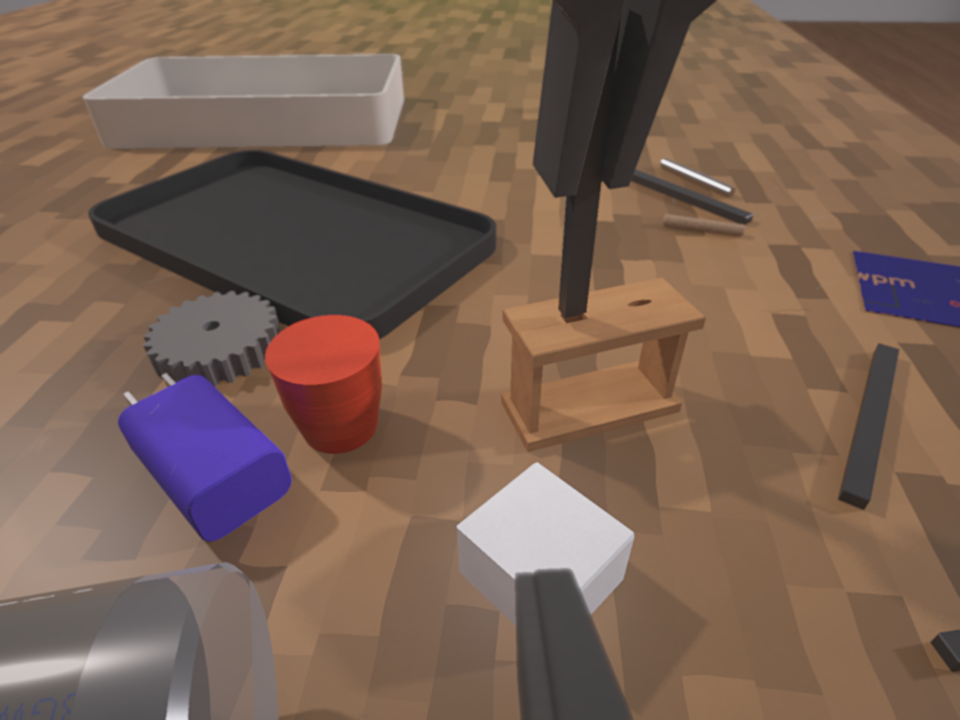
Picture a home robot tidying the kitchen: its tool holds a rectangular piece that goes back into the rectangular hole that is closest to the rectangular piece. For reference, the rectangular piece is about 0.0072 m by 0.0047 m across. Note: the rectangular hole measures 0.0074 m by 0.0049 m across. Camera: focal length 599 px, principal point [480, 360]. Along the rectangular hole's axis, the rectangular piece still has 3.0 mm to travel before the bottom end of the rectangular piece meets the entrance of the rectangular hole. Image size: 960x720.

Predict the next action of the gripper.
Swing the rectangular piece's rear end 6° farther from the camera, pivoting on its leading end. Move the rectangular piece 0.7 mm right and 1.8 mm farther from the camera. Then push it straight in.
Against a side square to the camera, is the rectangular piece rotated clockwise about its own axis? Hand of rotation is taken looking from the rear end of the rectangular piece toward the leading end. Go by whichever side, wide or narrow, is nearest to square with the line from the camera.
no
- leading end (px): [572, 311]
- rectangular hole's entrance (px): [573, 316]
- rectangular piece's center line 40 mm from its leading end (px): [583, 190]
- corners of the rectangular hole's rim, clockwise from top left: [559, 314], [581, 310], [588, 318], [566, 323]
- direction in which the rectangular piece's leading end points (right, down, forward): [0.04, 0.71, 0.70]
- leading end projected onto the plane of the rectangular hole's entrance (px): [571, 320]
